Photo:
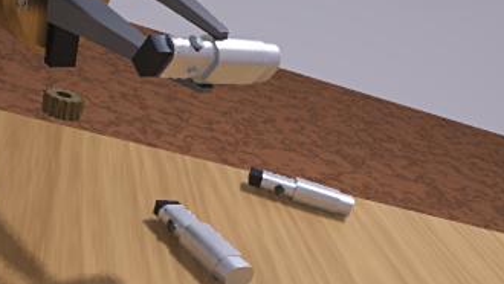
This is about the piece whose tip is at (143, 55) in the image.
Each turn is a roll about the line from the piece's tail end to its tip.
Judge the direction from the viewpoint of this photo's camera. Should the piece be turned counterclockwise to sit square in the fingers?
Yes
